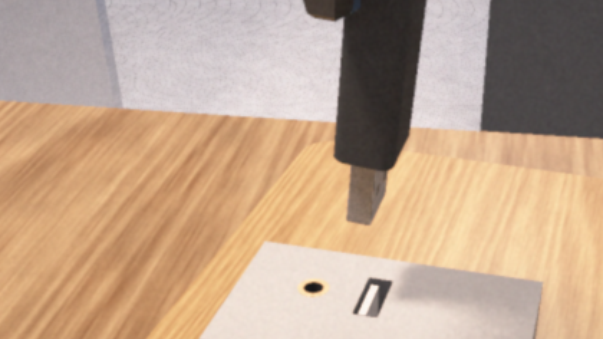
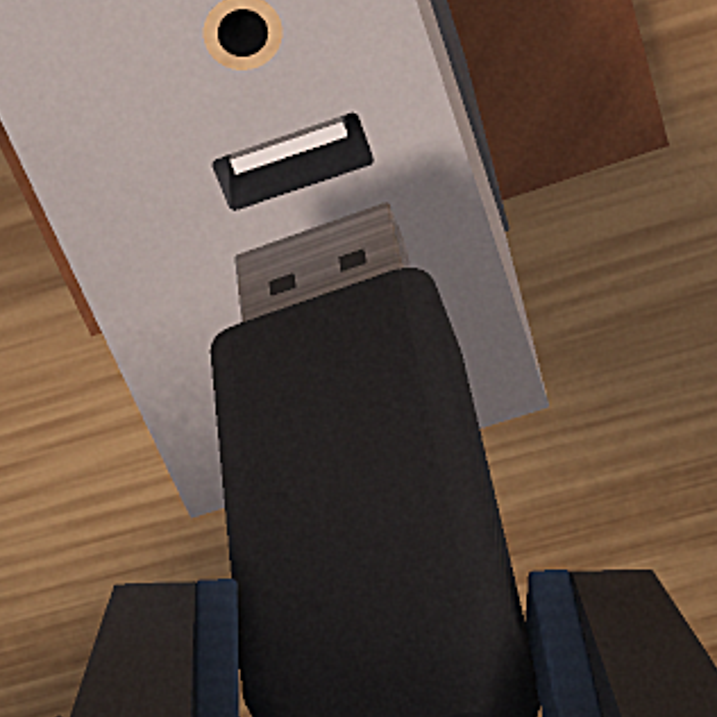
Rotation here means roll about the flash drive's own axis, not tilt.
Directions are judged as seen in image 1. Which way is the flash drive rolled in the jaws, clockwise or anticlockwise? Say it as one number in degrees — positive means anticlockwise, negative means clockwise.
19
